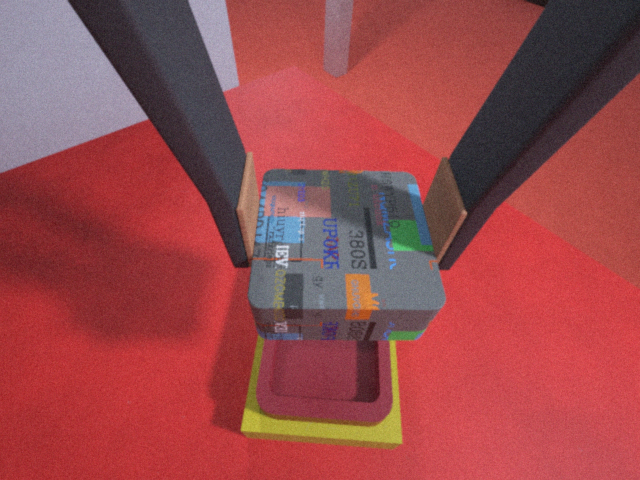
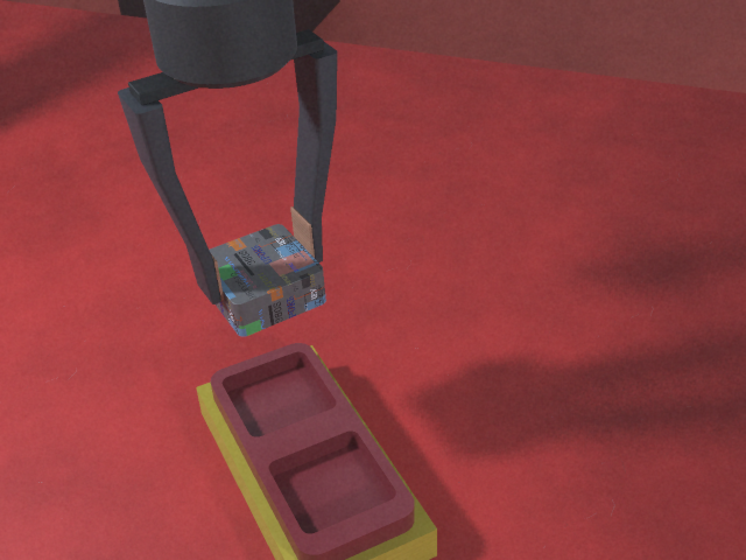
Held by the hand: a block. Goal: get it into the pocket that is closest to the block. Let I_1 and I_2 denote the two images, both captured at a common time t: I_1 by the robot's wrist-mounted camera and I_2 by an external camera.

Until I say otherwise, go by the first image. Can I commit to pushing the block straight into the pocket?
Not yet. Twist the block 4 degrees clockwise, as seen from its upper end. Then guide it straight in.

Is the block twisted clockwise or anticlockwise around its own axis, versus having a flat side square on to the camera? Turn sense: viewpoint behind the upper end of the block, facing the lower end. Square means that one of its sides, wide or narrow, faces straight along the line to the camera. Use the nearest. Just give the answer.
anticlockwise

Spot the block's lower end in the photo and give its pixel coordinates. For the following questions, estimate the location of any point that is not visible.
[337, 268]

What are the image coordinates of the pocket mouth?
[326, 343]

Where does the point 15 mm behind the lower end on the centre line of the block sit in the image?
[341, 244]

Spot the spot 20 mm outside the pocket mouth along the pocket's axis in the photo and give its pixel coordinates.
[328, 329]

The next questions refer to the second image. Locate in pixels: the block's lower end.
[264, 294]

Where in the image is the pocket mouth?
[278, 392]

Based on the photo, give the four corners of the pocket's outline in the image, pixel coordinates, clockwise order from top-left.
[219, 379], [302, 349], [339, 405], [252, 439]

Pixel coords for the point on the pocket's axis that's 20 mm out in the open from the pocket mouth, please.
[275, 369]

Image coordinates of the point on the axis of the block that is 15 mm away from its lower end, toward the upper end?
[260, 273]

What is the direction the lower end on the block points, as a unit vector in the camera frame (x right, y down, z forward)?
[0.05, 0.78, 0.63]

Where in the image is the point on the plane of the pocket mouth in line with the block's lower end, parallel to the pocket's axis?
[277, 391]

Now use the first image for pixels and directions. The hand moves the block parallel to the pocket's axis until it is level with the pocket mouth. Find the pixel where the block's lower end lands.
[327, 345]
